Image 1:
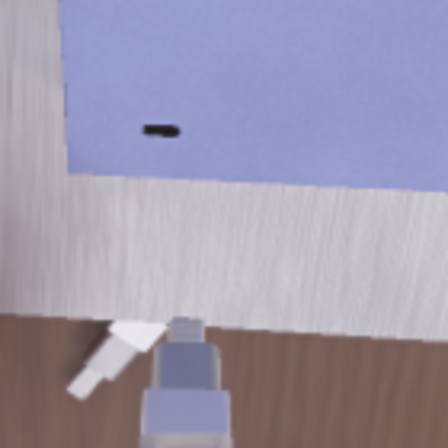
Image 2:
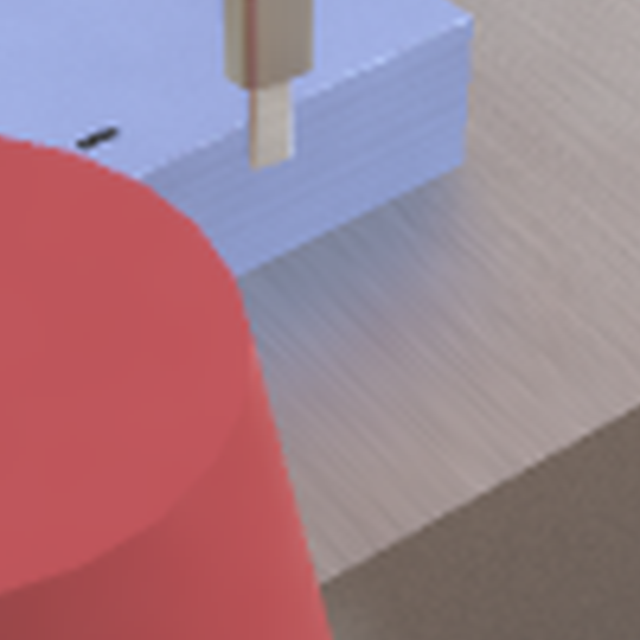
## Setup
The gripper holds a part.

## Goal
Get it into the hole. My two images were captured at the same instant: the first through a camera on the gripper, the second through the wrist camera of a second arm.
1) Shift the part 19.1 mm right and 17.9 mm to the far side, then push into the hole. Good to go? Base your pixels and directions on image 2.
No. That move goes the wrong way. Swing the part's tail end 9° to the near side, pivoting on its leading end. Shift the part 19.1 mm left and 17.9 mm to the far side. Then guide it straight in.
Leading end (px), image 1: (186, 321)
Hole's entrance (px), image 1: (161, 130)
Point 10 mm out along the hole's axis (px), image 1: (152, 164)
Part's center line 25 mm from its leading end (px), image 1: (185, 418)
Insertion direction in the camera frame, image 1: [0.12, -0.48, 0.87]
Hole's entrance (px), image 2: (97, 138)
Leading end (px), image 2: (268, 161)
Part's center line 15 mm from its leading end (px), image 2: (268, 37)
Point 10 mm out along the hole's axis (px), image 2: (94, 70)
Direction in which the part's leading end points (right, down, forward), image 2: [0.08, 0.88, 0.46]
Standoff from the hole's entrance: 10.8 mm
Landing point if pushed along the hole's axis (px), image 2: (268, 237)
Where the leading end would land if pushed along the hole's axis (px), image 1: (193, 279)
